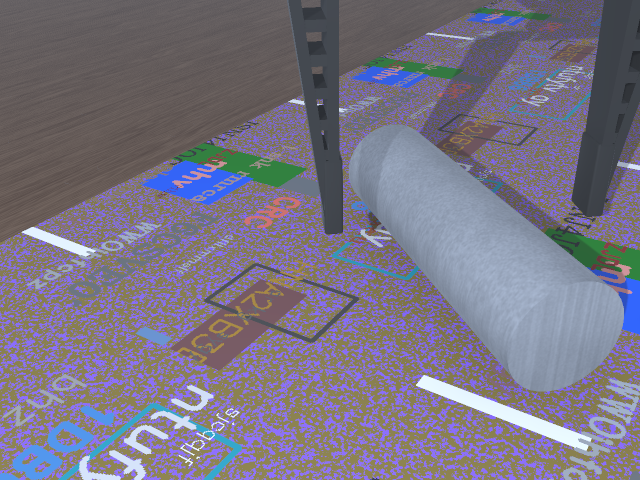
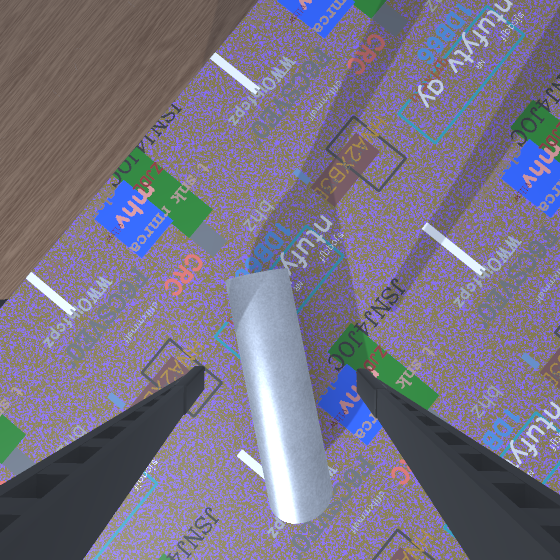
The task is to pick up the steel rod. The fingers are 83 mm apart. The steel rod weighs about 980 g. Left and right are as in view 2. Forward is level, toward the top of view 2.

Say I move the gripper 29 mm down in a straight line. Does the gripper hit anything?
Yes
